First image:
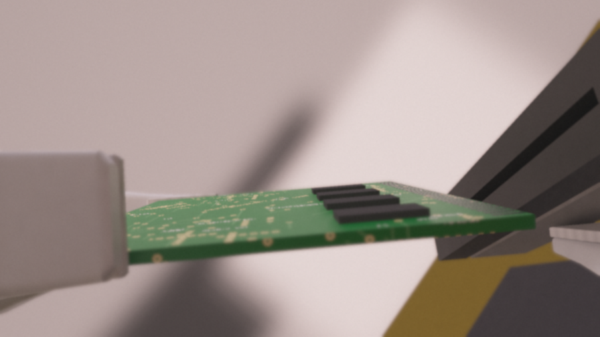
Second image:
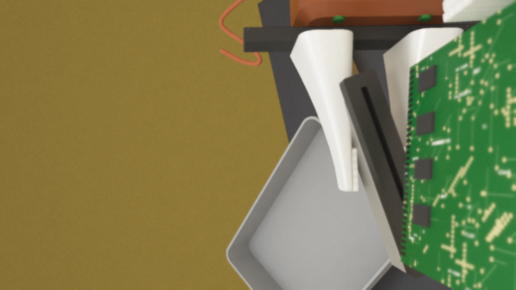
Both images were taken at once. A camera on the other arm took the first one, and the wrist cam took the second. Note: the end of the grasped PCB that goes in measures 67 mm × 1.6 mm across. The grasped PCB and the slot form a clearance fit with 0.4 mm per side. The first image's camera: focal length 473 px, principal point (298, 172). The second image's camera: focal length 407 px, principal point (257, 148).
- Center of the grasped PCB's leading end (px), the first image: (435, 195)
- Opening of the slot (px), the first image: (489, 188)
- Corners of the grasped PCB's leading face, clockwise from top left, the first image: (392, 181), (530, 212), (531, 227), (392, 187)
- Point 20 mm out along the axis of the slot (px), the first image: (382, 197)
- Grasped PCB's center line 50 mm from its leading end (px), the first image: (153, 219)
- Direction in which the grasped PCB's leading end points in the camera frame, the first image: [1.00, -0.08, 0.04]
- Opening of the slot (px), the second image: (394, 172)
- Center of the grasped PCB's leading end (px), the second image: (407, 163)
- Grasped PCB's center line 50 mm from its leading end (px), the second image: (498, 155)
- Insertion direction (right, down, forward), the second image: [-0.04, 0.06, 1.00]
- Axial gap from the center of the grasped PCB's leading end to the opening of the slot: 11.3 mm
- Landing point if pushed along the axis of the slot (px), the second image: (395, 163)
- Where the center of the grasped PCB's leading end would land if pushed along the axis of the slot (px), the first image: (497, 190)
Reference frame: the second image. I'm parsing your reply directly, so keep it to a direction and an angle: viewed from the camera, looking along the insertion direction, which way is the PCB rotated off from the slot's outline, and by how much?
clockwise 23°
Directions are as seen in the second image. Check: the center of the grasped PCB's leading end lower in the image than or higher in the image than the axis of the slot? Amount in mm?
Higher, 3.1 mm
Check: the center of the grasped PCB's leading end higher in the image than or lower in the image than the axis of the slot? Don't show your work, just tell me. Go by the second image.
Higher
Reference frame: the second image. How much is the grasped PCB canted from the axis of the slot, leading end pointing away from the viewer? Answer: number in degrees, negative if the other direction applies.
0
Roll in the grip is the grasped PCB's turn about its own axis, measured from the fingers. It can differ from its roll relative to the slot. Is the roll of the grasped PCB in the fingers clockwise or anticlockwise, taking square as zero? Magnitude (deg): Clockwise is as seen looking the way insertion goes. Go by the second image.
Clockwise, 8°
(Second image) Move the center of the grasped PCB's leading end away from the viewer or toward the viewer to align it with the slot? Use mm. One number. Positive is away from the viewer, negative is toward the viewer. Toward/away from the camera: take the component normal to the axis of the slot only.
-0.5
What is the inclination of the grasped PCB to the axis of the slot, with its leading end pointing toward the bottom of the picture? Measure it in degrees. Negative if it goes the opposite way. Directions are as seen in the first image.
0
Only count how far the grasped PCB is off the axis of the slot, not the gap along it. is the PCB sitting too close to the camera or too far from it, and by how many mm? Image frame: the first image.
too close to the camera, 3.1 mm
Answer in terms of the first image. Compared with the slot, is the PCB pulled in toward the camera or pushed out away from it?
Pulled in
